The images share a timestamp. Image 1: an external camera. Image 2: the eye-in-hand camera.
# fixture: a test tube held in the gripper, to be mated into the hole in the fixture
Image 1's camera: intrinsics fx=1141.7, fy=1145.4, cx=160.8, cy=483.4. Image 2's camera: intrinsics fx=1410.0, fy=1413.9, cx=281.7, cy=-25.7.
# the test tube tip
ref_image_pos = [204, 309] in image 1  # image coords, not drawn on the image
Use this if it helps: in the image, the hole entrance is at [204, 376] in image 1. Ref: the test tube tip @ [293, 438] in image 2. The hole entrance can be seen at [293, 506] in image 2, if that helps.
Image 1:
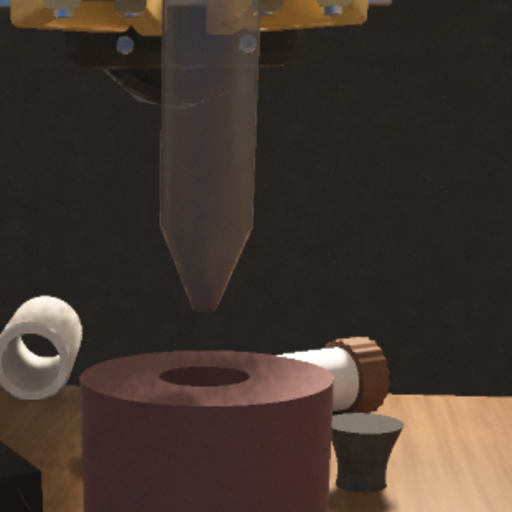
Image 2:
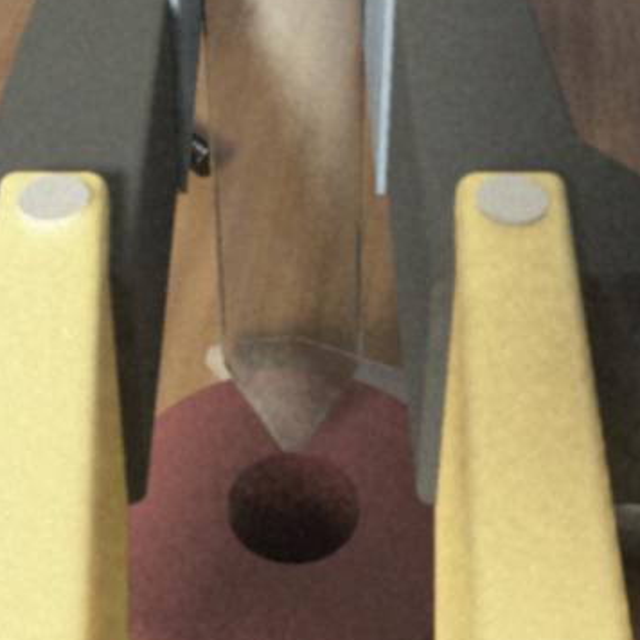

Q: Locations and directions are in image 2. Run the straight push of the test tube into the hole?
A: Yes. It's lined up and straight, so guide it straight in.
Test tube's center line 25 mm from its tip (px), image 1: [207, 171]
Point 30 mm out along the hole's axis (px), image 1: [205, 215]
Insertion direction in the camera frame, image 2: [0.01, 0.86, 0.51]
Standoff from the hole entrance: 13 mm
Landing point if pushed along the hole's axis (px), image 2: [293, 506]
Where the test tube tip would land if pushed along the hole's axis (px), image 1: [203, 376]
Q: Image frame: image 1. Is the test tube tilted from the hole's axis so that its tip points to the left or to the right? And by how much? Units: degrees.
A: 1° left
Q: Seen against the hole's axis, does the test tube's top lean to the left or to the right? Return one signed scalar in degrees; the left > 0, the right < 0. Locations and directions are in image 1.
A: -1
